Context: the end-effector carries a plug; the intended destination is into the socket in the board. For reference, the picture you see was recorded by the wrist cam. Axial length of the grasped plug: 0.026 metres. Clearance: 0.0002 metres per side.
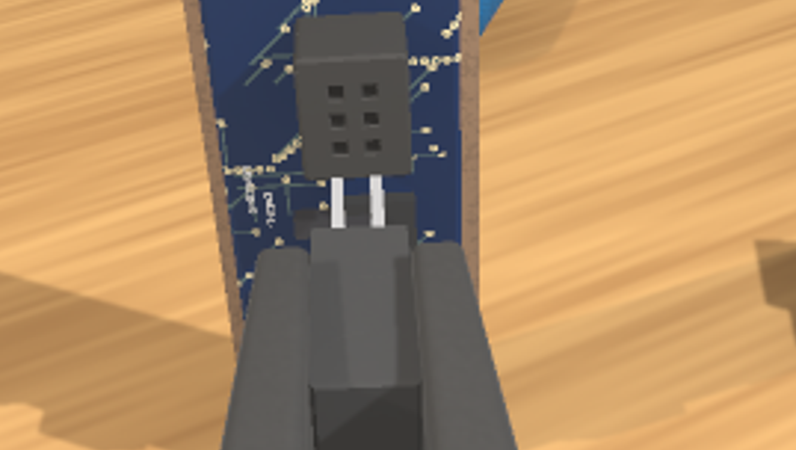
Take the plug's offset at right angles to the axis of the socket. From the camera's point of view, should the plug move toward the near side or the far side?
Toward the far side.
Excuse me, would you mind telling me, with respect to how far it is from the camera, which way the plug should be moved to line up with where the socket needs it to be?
Farther from the camera
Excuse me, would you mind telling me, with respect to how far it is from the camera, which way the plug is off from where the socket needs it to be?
Too near the camera
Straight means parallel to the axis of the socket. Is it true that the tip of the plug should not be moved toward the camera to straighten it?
Yes
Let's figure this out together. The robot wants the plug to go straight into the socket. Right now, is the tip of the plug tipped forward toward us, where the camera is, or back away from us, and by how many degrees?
Forward toward us, 2.7 degrees.
